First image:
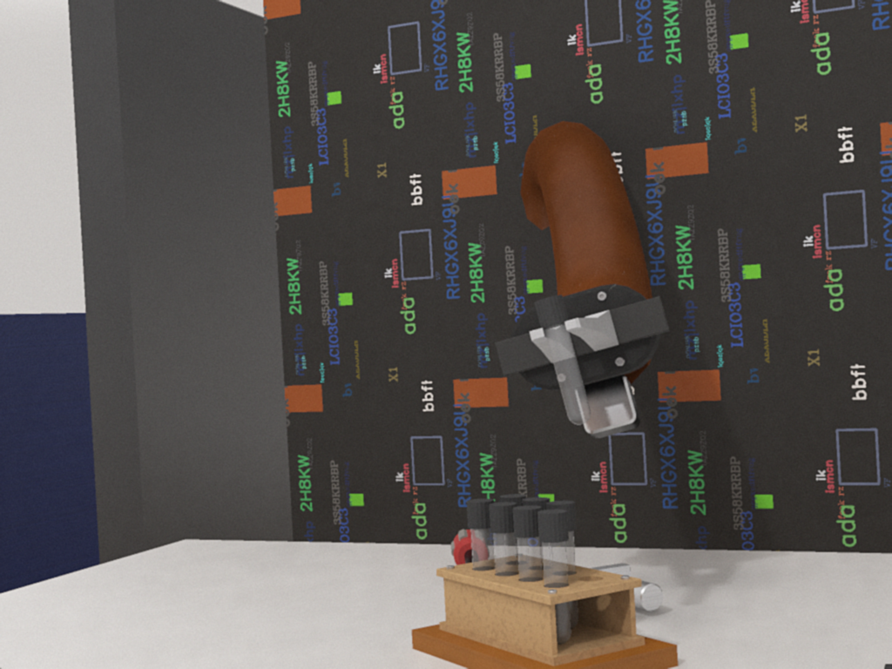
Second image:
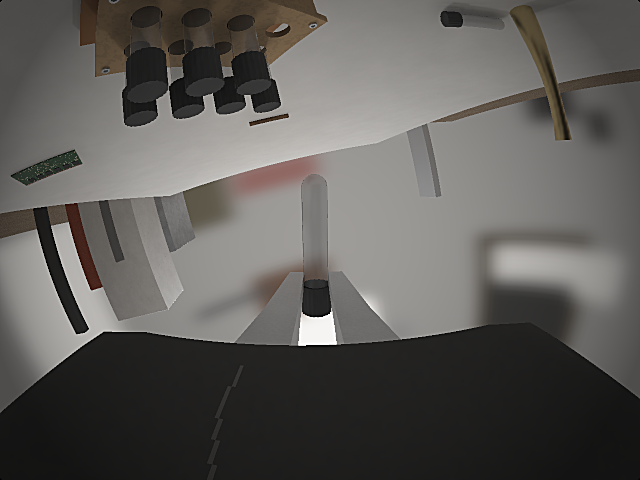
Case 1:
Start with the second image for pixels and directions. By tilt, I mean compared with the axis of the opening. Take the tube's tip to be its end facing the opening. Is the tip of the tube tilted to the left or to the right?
The tip is tilted to the right.
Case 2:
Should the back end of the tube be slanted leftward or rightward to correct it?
It should be slanted rightward.
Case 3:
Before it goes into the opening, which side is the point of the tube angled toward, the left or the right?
It's angled toward the right.
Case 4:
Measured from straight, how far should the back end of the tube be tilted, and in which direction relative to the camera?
3.7°, away from the camera
